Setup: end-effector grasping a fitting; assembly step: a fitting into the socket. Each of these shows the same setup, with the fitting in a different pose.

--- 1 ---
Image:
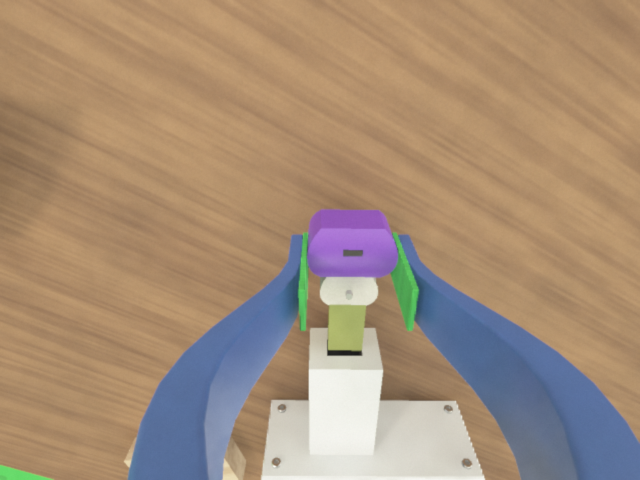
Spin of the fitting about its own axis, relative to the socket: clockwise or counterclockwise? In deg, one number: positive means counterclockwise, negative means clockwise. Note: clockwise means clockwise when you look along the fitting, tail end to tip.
0
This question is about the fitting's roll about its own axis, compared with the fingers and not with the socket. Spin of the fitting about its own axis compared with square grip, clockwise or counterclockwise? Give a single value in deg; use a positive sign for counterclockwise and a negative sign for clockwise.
0
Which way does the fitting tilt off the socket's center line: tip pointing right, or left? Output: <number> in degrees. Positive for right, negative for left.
0
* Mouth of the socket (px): (344, 347)
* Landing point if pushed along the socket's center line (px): (344, 347)
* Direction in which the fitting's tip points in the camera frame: [-0.01, 0.88, 0.47]

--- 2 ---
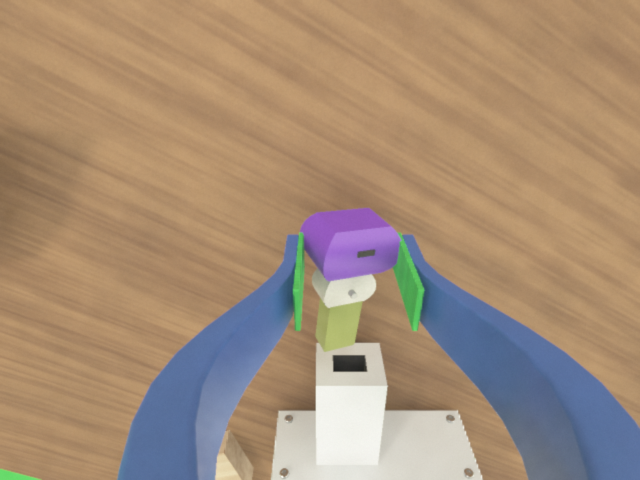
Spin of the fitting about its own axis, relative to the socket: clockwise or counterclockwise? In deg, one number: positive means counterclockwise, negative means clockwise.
+23
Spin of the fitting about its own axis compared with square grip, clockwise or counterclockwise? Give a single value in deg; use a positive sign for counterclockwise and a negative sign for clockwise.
+23
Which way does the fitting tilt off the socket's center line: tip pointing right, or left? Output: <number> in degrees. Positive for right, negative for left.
-6
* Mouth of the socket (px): (349, 363)
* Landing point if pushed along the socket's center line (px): (334, 363)
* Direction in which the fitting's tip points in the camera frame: [-0.10, 0.87, 0.48]

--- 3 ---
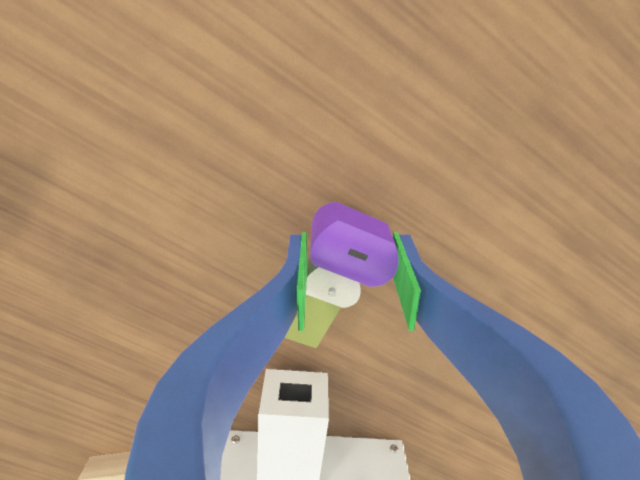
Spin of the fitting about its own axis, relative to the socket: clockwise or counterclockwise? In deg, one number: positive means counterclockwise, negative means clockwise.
0
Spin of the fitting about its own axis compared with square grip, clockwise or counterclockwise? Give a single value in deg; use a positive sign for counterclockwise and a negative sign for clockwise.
0
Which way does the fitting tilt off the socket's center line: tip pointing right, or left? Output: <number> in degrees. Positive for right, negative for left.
-19
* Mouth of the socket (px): (295, 392)
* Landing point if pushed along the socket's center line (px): (296, 386)
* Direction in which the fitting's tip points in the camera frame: [-0.41, 0.80, 0.43]

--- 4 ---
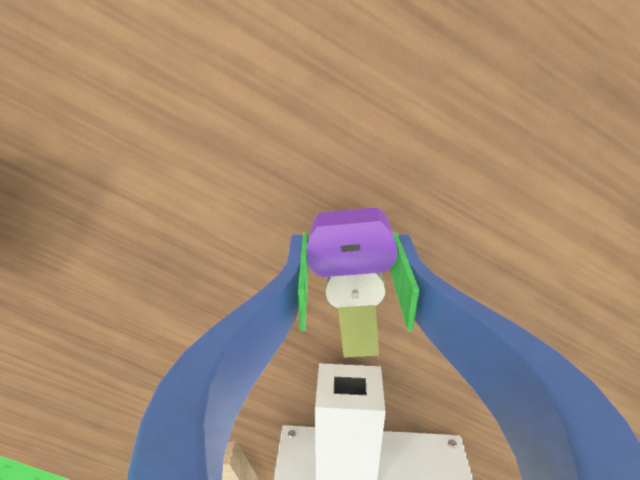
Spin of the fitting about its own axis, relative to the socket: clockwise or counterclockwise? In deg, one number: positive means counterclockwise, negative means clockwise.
0
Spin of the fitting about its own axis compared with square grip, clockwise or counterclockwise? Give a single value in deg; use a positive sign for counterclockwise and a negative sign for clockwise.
-4
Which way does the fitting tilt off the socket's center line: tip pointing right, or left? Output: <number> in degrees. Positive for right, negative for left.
+8
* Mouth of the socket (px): (349, 385)
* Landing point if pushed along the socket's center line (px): (358, 392)
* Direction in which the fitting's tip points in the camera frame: [0.12, 0.92, 0.37]

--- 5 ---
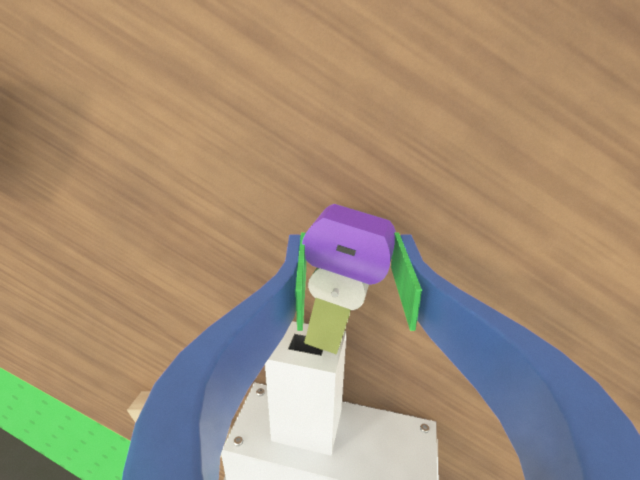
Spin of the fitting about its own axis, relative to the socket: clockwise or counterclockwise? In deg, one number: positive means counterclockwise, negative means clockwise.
-3
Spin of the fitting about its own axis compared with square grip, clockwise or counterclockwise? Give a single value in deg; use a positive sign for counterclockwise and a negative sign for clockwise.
-16
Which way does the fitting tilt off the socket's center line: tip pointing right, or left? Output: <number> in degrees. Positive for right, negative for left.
-11
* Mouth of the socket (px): (307, 344)
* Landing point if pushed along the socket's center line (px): (322, 348)
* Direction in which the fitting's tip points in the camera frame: [-0.21, 0.87, 0.45]
